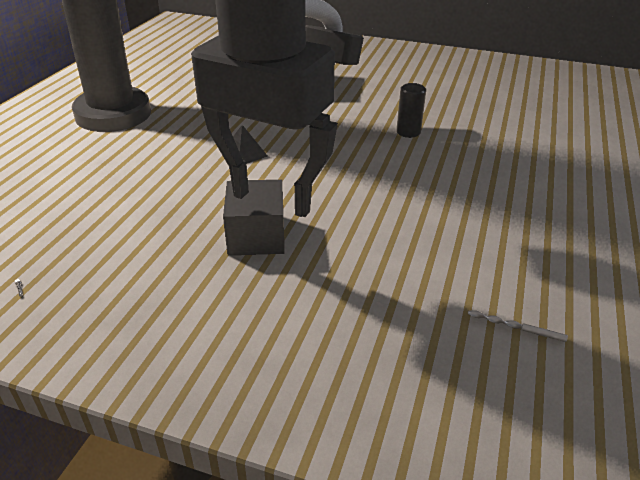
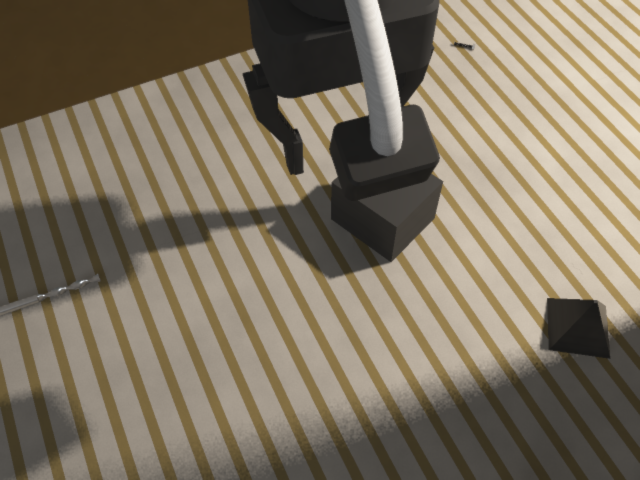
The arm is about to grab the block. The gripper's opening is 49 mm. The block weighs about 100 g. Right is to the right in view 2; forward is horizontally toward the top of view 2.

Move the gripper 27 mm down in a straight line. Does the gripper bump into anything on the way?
Yes
